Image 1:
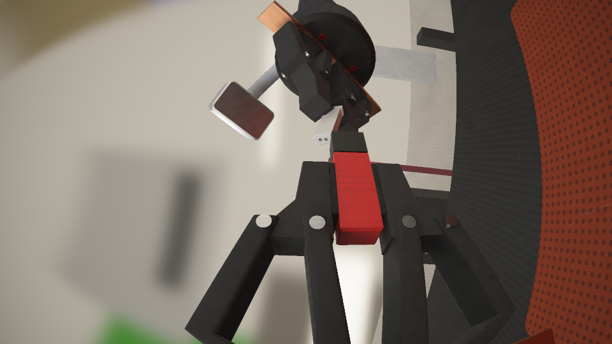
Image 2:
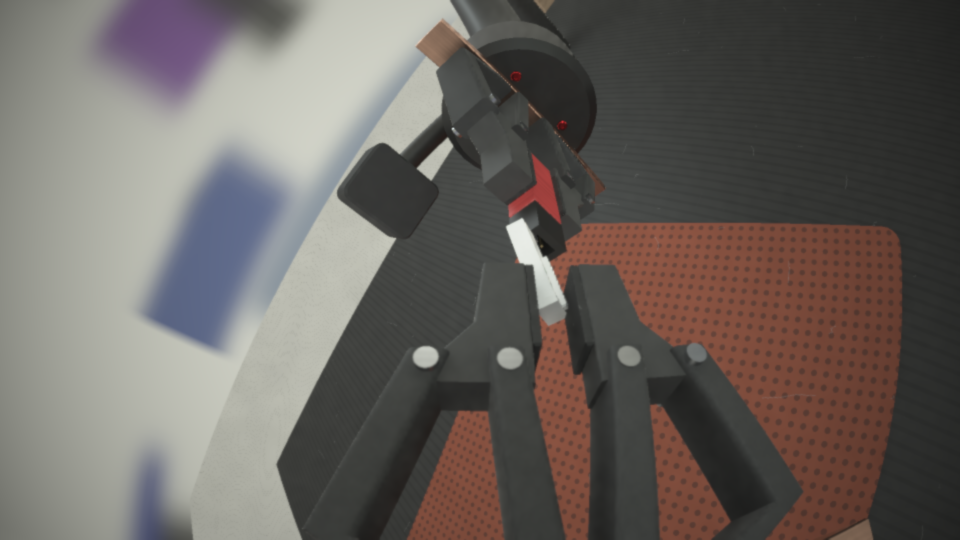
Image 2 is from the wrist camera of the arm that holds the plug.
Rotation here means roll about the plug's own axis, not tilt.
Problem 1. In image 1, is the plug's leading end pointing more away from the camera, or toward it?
toward
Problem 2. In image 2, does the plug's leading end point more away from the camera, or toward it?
away
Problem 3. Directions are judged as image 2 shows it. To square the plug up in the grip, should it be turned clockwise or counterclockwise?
clockwise
